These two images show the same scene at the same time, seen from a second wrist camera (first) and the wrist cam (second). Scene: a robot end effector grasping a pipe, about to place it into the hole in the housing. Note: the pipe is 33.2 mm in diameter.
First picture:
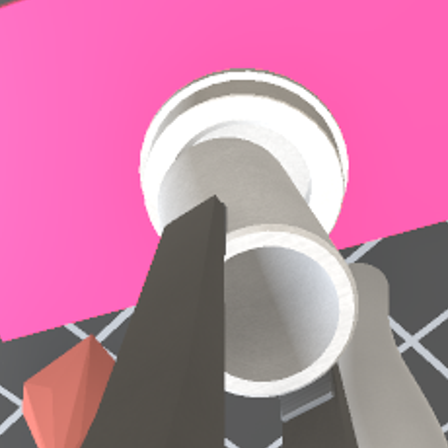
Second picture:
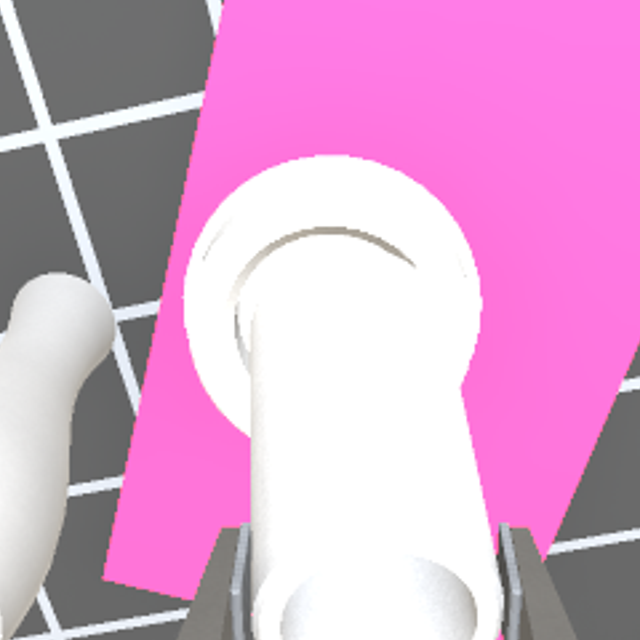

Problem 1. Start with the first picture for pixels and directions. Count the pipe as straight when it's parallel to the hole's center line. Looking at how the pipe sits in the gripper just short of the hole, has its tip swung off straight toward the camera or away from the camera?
Its tip has swung 10° away from the camera.
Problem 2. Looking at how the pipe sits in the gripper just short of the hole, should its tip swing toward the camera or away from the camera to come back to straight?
Its tip should swing 10° toward the camera.
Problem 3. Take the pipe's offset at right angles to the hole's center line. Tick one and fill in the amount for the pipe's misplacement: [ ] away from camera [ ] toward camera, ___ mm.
Toward camera, 0.7 mm
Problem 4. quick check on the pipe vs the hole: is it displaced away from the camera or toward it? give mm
toward the camera, 0.7 mm
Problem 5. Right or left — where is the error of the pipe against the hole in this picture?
Left
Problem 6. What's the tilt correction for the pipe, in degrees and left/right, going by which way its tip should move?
7° right
